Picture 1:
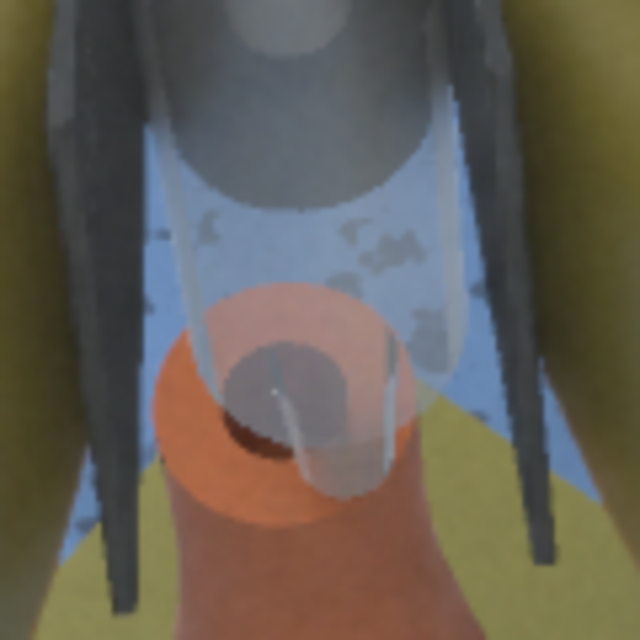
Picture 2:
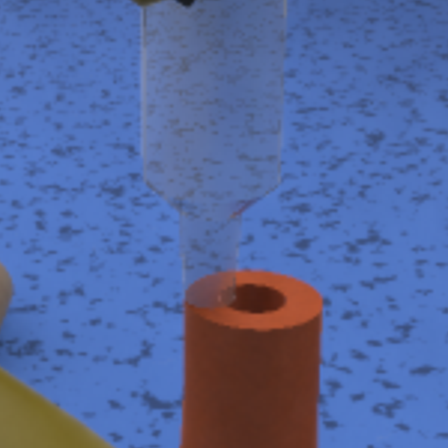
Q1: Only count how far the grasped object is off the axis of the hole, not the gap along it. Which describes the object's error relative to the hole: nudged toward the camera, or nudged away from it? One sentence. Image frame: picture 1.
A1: It's nudged toward the camera.

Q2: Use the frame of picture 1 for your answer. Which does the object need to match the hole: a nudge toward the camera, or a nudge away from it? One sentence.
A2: It needs a nudge away from the camera.

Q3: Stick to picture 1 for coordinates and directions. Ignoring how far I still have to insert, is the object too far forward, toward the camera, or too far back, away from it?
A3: It's too far forward.

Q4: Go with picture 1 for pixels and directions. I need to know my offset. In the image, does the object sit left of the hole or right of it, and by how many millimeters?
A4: Right of it, 2.4 mm

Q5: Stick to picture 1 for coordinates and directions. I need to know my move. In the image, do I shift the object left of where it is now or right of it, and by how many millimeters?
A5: Left of it, 2.4 mm

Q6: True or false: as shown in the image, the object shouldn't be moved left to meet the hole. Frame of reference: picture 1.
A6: False
